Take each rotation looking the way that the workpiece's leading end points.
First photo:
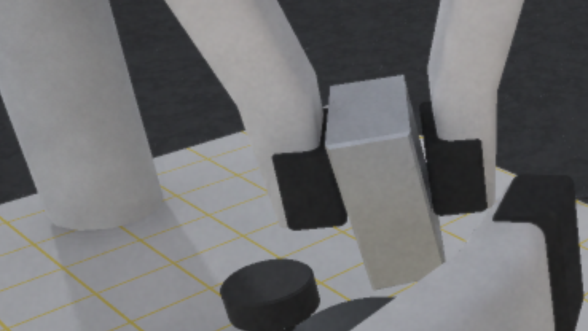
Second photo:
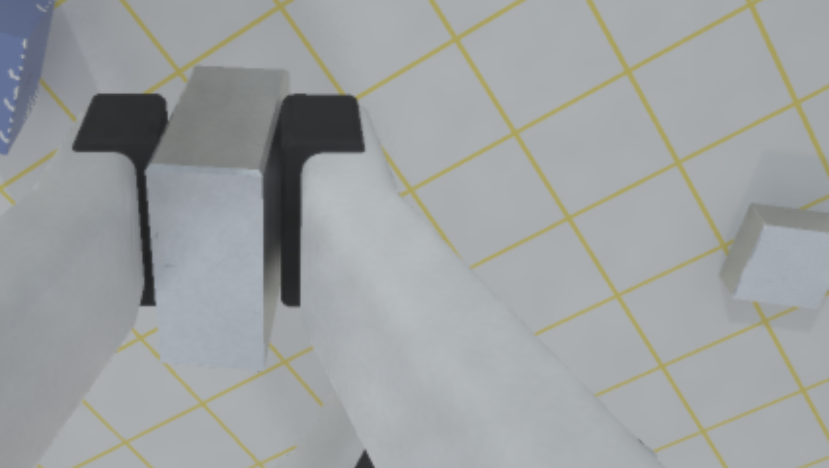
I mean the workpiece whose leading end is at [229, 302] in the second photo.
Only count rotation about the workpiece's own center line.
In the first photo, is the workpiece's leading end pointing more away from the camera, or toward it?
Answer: Toward
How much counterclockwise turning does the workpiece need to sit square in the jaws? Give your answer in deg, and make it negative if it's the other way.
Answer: 6
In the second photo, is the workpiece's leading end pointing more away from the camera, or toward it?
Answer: Away
